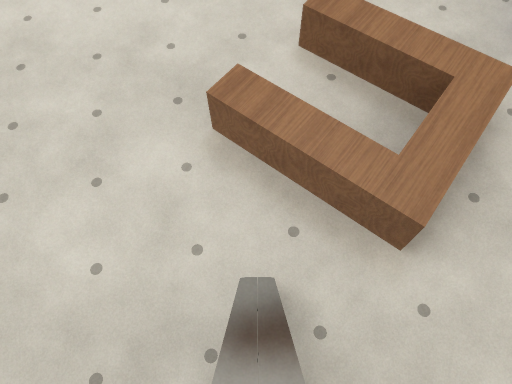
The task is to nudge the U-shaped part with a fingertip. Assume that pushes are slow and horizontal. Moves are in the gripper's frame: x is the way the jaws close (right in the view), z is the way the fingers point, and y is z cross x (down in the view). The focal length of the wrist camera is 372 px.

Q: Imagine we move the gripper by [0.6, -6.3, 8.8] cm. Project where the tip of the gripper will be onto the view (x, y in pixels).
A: [266, 98]

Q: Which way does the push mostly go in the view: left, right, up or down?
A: up

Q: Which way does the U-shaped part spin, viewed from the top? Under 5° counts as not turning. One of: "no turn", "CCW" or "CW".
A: CW
